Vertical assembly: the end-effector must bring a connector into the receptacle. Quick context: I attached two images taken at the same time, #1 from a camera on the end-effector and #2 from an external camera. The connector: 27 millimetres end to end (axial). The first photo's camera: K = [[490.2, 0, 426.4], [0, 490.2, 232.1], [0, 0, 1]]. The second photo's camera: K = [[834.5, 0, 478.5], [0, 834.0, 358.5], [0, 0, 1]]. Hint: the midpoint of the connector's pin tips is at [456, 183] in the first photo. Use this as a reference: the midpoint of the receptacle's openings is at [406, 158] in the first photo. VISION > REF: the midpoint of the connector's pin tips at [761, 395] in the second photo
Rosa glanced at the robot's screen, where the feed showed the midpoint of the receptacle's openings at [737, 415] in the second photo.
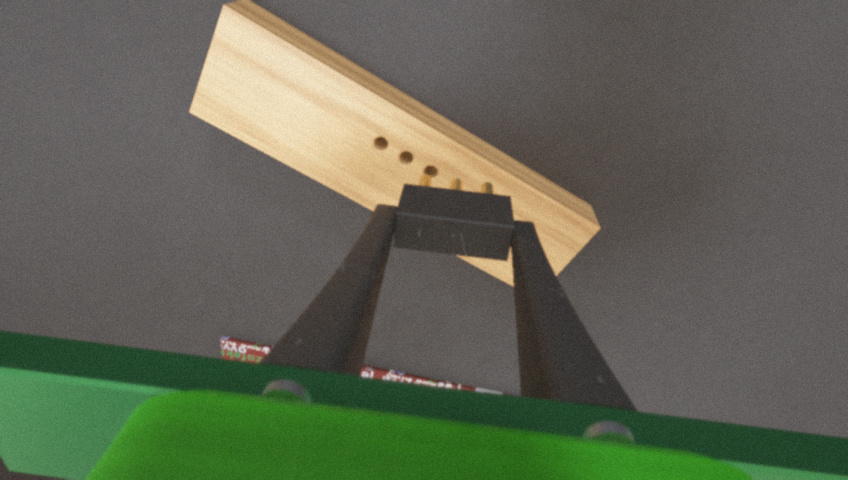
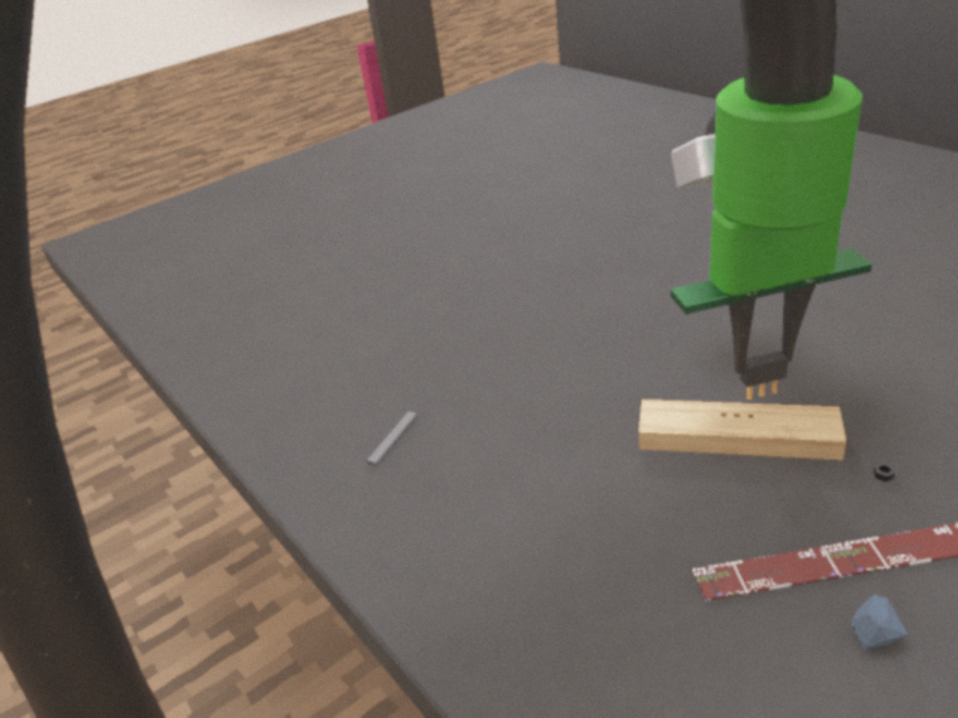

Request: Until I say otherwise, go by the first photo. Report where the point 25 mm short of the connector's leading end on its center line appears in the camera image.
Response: [452, 233]
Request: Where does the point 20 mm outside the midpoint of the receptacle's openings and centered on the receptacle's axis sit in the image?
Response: [396, 190]
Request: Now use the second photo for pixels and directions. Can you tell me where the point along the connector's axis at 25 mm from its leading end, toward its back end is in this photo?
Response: [764, 361]
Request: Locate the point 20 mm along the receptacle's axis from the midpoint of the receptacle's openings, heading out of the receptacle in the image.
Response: [739, 389]
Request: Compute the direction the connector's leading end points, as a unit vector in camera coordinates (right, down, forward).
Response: [0.12, 0.81, 0.57]
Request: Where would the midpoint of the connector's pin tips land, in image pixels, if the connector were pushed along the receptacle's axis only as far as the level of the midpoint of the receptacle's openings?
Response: [760, 409]
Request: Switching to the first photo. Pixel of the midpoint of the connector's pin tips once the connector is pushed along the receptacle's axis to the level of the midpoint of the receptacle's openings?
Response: [457, 165]
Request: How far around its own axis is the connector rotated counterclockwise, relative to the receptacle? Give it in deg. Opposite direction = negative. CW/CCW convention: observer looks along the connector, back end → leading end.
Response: 25
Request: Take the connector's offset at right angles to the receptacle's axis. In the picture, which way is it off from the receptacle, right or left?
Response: right
